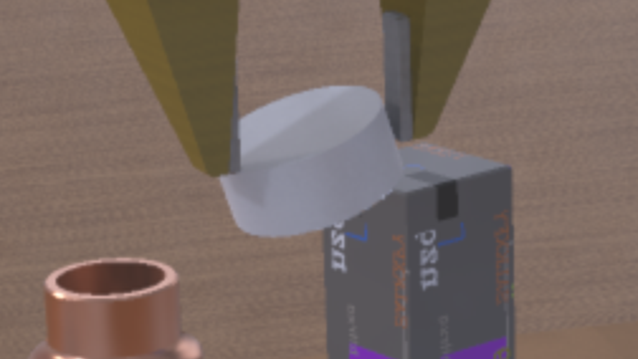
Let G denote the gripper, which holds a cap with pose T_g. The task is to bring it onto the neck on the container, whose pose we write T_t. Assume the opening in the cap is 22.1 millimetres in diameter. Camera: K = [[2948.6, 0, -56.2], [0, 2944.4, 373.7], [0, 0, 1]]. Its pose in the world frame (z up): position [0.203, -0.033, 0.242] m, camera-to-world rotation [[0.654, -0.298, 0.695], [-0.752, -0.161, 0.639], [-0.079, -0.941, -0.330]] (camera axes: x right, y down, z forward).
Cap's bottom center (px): (319,193)
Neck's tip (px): (110,278)
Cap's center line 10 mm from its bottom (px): (298,134)
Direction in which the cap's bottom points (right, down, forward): [0.35, 0.85, 0.40]
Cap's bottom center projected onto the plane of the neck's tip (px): (321,256)
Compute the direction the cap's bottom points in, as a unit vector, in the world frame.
[0.26, -0.15, -0.96]
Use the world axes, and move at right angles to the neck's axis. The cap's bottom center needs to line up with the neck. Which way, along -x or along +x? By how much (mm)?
-x, 23 mm
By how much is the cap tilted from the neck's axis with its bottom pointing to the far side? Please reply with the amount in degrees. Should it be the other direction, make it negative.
7
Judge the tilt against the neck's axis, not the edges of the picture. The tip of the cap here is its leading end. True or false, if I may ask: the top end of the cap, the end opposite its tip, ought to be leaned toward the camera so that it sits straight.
False
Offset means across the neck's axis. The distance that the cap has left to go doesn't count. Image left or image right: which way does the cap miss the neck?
Image right
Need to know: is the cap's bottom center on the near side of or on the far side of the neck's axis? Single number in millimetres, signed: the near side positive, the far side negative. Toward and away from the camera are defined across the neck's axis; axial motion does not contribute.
-5
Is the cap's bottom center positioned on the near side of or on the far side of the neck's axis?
Far side
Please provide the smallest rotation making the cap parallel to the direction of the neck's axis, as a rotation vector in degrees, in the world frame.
[8, 15, 0]
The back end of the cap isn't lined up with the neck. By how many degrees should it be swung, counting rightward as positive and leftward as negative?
+16°
